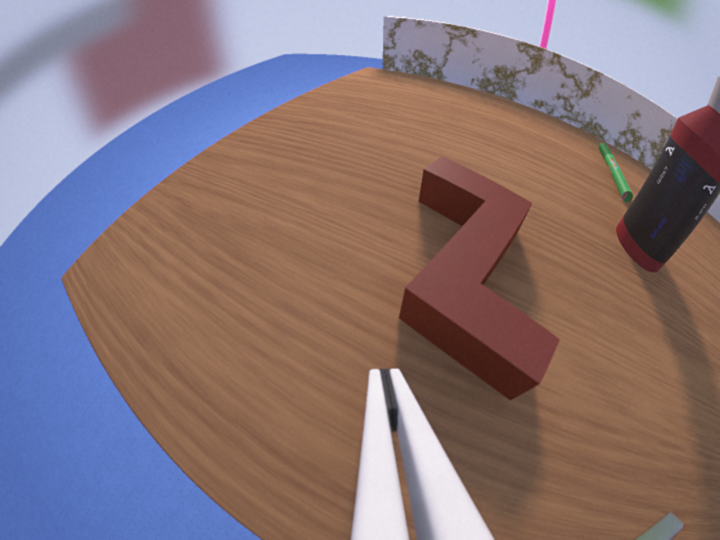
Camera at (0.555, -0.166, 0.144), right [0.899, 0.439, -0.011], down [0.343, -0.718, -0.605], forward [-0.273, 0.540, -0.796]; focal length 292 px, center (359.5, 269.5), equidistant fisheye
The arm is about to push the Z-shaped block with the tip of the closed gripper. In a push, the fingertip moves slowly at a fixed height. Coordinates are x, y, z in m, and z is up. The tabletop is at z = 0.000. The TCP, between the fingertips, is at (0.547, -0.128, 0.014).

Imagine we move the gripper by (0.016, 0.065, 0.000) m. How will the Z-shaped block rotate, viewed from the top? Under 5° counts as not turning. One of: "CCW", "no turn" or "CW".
no turn
